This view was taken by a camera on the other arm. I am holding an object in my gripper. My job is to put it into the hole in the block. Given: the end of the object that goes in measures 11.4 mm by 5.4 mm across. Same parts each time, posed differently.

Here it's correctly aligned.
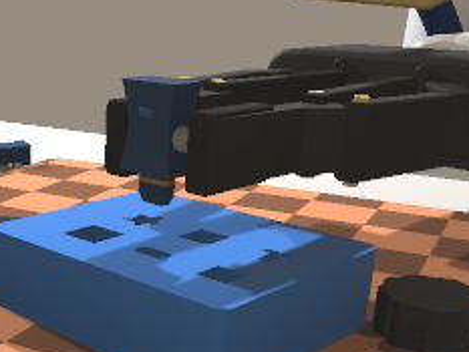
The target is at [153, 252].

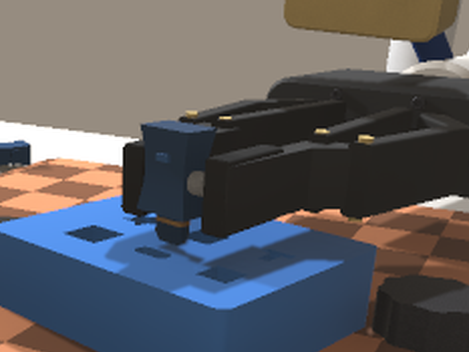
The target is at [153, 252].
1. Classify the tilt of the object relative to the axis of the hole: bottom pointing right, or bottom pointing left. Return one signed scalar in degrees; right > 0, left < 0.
0

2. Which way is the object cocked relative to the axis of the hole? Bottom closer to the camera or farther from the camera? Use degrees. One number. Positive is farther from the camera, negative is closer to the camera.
0

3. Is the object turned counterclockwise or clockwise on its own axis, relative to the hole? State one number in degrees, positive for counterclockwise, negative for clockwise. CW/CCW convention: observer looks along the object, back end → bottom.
-3
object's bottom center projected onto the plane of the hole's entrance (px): [171, 246]
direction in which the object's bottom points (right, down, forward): [-0.01, 0.94, 0.34]
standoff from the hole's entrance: 2 mm

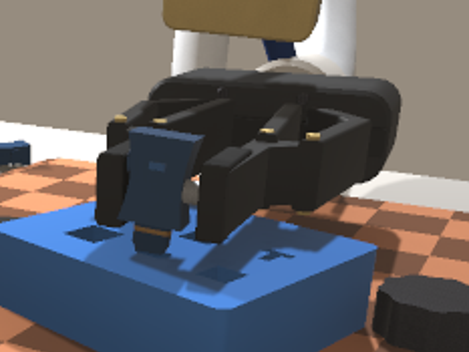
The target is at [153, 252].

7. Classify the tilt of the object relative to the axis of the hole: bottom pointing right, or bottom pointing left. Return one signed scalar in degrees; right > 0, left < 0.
-5

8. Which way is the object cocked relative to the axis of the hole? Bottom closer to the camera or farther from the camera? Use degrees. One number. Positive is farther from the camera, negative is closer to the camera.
-1

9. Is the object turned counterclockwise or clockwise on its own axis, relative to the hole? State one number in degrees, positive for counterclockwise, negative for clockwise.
+26
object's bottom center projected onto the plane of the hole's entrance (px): [149, 253]
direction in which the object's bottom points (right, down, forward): [-0.10, 0.94, 0.33]
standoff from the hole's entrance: 1 mm

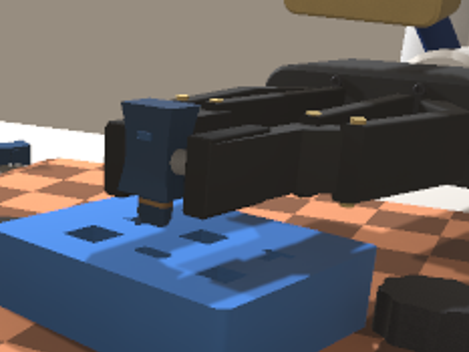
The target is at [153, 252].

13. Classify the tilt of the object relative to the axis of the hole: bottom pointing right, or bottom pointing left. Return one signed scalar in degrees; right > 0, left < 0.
0

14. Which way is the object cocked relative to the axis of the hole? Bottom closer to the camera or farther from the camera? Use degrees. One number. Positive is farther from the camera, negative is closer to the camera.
0

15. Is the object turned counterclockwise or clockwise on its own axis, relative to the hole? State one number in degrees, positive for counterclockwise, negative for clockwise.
0
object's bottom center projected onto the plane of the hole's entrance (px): [152, 252]
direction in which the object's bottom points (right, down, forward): [-0.01, 0.94, 0.34]
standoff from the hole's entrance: 9 mm

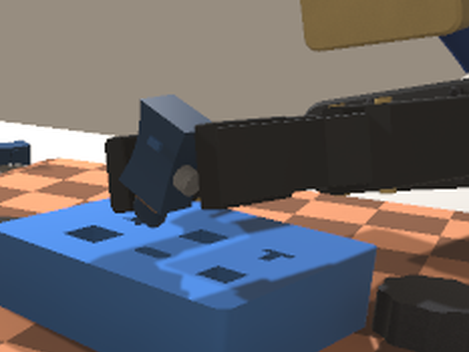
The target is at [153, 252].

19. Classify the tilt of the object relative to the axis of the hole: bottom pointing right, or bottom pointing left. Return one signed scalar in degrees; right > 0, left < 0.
-12

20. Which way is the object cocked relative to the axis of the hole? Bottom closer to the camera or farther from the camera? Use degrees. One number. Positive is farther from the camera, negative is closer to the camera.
+17

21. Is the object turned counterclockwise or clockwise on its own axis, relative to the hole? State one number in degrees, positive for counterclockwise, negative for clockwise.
-6
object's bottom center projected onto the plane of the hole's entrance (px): [145, 253]
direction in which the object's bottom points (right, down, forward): [-0.18, 0.78, 0.60]
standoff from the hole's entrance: 11 mm

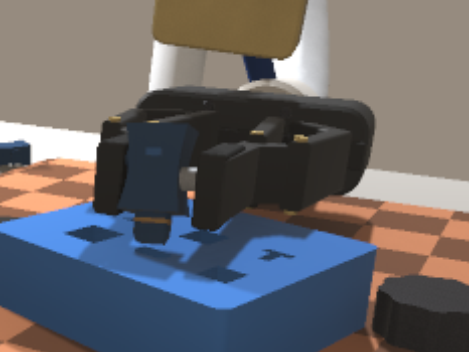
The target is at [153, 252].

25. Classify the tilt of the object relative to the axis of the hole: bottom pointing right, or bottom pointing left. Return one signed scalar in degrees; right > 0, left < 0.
-3

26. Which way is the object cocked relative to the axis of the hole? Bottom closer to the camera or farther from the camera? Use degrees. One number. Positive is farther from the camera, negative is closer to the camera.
-21

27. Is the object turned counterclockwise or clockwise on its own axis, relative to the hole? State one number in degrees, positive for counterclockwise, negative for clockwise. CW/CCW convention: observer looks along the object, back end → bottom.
+21
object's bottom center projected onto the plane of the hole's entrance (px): [150, 251]
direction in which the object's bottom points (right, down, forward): [-0.11, 0.99, -0.01]
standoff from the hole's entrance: 2 mm

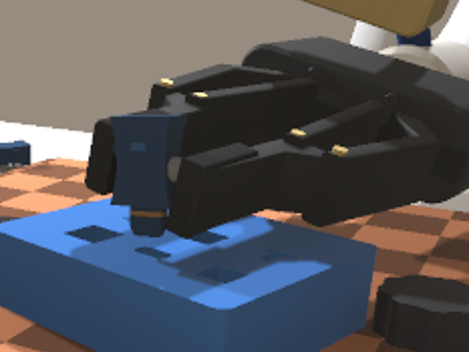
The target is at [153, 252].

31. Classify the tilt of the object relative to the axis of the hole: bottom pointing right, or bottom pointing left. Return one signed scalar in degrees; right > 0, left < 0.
+3

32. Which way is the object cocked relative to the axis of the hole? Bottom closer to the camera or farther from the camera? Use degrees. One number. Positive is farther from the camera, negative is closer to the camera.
-6

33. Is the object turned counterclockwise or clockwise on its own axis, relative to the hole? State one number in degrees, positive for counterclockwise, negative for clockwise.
+15
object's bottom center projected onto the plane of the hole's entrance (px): [147, 252]
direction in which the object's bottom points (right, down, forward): [0.02, 0.97, 0.23]
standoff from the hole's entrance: 6 mm

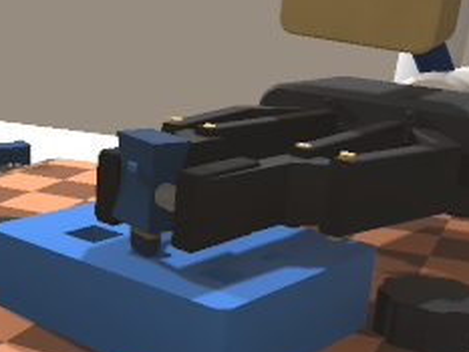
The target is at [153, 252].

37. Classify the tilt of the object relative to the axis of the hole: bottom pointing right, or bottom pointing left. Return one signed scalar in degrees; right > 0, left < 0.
-2

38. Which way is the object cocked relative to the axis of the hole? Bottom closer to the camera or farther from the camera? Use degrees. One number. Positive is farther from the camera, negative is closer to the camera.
+1

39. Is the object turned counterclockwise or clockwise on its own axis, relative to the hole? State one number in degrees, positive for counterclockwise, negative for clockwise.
-13
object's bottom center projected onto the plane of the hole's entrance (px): [143, 253]
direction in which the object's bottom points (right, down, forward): [-0.03, 0.93, 0.36]
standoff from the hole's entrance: 0 mm
